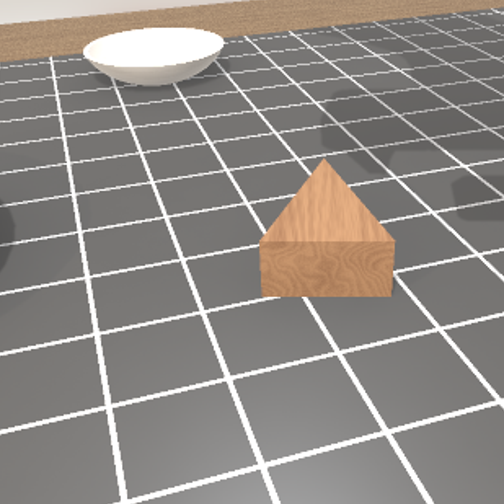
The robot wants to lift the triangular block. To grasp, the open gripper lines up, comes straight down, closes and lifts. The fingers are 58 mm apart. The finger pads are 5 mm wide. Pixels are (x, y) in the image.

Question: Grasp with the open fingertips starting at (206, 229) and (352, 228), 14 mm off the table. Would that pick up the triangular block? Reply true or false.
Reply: false
